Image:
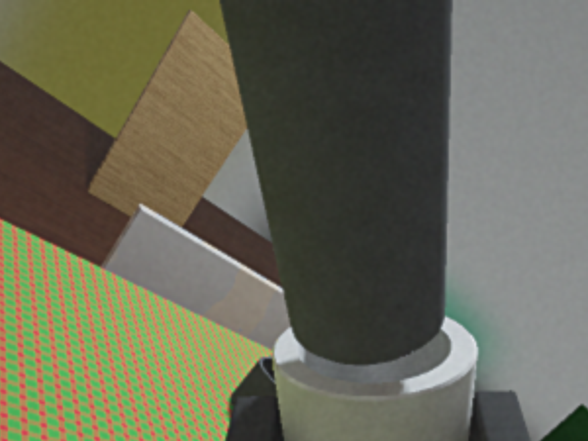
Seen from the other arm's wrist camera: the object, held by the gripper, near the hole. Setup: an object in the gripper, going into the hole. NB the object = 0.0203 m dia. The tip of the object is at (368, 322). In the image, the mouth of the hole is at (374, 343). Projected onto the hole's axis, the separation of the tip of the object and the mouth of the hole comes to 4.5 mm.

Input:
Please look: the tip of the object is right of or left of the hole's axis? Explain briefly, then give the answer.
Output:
Leading end at (368, 322), hole at (374, 343)
Gap along the axis ≈ 4.5 mm
Pushed straight in, it lands at (369, 352)
Its miss has a component of 5.6 px left
Scale that way ≈ 7.15 px/mm
Offset = 5.6 / 7.15 = 0.8 mm
=> Left
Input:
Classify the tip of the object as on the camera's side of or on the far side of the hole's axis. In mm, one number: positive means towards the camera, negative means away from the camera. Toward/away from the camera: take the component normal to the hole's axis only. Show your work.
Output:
Leading end at (368, 322), hole at (374, 343)
Gap along the axis ≈ 4.5 mm
Pushed straight in, it lands at (369, 352)
Its miss has a component of 9.0 px towards the camera
Scale that way ≈ 3.28 px/mm
Offset = 9.0 / 3.28 = 2.7 mm
=> 2.7
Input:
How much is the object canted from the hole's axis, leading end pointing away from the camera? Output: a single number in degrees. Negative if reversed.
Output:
9
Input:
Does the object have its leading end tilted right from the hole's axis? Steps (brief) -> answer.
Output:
Leading end at (368, 322)
30 mm back along its center line: (341, 48)
If it were straight, that would be at (359, 41)
The difference has a component of 17.4 px left
At about 10.36 px/mm, that's 17.4 / 10.36 = 1.7 mm
Its back end leans asin(1.7 / 30) = 3° that way, so its leading end points right
=> Yes
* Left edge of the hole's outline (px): (297, 345)
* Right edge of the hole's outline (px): (451, 341)
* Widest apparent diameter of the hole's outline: 155 px
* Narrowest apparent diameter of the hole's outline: 70 px
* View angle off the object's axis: 56°
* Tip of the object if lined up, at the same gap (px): (373, 314)
